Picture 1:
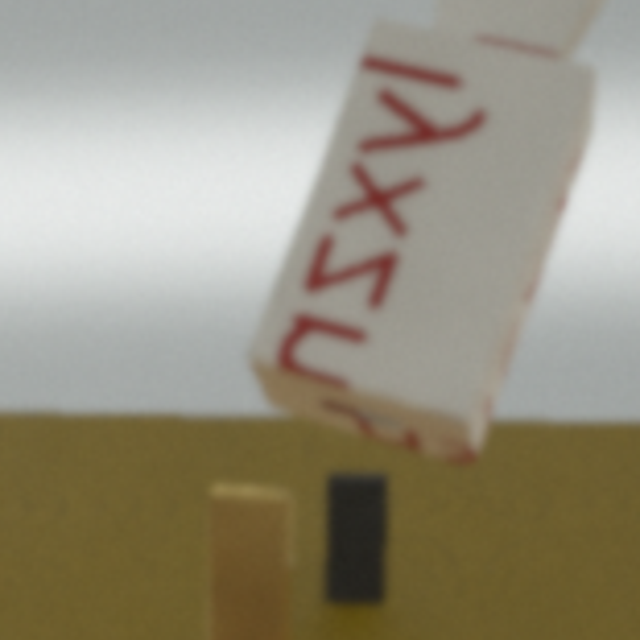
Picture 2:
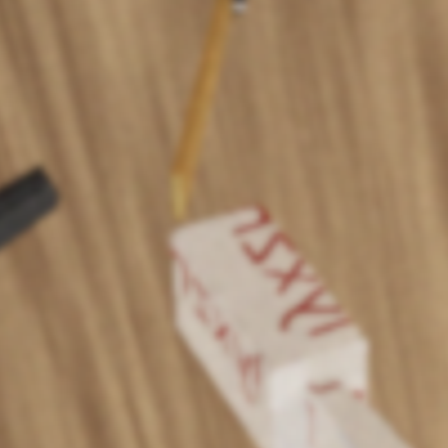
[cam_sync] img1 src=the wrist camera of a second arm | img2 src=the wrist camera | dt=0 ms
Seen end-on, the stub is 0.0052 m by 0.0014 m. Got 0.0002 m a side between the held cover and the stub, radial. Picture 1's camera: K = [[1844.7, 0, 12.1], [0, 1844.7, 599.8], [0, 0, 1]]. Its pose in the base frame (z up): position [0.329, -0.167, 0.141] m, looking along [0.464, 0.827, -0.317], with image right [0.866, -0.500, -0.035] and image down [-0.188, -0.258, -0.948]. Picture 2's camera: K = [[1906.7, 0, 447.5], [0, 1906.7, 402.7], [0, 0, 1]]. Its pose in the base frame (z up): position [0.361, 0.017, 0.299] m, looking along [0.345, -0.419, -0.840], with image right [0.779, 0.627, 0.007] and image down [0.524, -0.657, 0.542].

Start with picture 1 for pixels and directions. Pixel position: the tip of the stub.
(249, 489)
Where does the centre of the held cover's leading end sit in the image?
(360, 414)
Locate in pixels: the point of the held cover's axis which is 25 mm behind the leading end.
(491, 64)
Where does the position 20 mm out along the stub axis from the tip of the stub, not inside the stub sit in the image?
(251, 170)
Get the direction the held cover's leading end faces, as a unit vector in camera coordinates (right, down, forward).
[-0.36, 0.93, -0.09]
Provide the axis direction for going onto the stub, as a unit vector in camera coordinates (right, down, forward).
[0.04, 0.95, 0.32]
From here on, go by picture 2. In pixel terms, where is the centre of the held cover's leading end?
(218, 265)
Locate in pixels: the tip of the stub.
(176, 199)
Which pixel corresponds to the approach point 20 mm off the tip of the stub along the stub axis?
(154, 288)
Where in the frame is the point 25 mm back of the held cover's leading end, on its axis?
(324, 412)
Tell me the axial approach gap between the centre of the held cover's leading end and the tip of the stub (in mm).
4.2 mm
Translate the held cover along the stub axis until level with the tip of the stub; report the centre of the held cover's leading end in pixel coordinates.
(222, 248)
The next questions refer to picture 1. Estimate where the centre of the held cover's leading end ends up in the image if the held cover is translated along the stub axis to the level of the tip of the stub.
(358, 476)
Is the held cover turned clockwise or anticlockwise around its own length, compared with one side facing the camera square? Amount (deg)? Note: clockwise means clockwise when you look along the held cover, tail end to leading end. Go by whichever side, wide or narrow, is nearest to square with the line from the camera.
clockwise, 11°
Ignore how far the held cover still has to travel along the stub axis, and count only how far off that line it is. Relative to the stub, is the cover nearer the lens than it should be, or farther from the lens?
Farther
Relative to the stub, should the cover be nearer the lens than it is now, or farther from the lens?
Nearer
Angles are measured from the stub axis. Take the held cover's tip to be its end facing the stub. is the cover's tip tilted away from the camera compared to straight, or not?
no
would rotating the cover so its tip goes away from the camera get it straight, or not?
yes
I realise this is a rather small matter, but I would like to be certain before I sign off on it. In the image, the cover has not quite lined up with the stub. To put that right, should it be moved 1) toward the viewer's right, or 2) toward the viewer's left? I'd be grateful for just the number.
2
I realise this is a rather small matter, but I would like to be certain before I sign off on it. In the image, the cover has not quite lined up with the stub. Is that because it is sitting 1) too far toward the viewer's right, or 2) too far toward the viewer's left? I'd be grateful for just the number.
1
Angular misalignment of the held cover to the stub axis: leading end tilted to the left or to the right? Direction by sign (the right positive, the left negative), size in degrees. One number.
-19
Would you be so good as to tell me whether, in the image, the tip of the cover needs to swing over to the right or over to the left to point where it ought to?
It needs to swing 19° over to the right.
